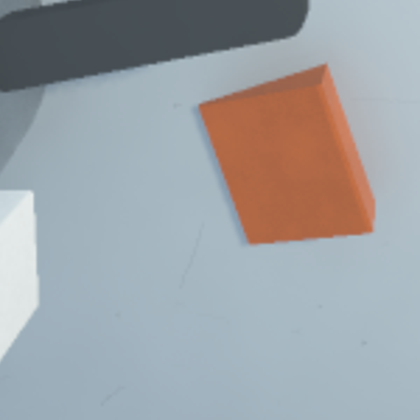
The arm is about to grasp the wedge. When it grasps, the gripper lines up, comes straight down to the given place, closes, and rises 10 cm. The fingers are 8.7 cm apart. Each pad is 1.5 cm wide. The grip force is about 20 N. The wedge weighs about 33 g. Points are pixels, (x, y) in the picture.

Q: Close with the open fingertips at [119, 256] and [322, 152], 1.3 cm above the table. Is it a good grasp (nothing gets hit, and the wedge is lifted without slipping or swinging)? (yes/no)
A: no
